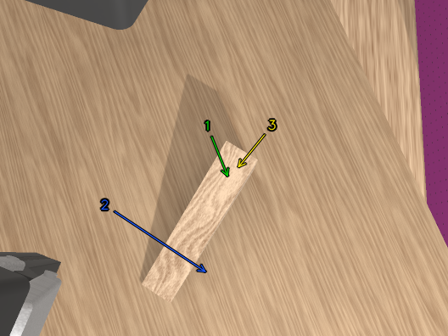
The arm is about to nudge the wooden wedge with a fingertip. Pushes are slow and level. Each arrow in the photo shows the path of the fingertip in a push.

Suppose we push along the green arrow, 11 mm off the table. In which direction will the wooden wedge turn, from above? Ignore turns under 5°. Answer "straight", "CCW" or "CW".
CW

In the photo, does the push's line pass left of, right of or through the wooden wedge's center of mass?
Right of it

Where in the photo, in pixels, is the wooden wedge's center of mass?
(210, 205)

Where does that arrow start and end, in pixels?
From (211, 136) to (227, 175)
